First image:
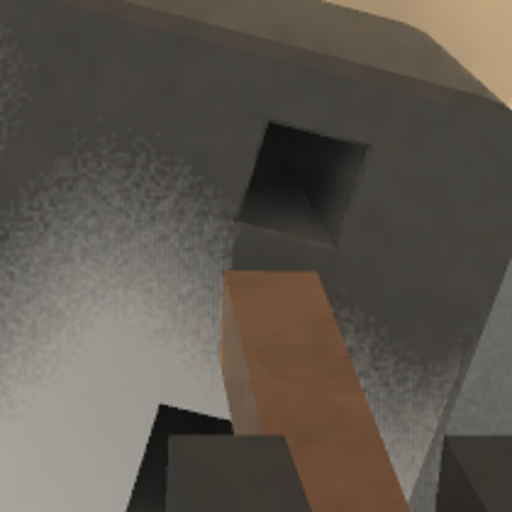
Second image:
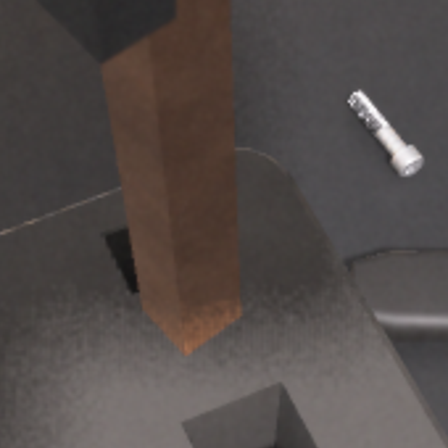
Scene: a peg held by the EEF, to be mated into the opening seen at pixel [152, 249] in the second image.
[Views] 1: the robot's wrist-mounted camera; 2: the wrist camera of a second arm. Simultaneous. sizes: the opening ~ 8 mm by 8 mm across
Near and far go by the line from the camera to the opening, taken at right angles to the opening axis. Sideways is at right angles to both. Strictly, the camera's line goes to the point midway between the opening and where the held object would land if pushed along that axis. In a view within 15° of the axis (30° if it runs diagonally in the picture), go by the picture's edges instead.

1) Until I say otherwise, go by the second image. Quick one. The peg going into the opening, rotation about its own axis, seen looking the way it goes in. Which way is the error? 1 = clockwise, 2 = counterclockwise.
2
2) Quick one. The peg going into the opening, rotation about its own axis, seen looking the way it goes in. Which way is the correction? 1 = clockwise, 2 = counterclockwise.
1
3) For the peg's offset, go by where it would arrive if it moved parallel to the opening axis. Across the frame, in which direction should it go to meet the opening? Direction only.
left
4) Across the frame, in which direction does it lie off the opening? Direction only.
right
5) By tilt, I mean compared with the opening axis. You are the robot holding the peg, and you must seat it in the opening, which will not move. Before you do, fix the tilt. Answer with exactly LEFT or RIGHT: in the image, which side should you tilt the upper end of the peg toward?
RIGHT
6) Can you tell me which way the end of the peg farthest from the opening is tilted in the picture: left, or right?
Left
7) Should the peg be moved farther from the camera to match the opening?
Yes
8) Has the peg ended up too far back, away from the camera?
No
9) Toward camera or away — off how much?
9.2 mm toward the camera.
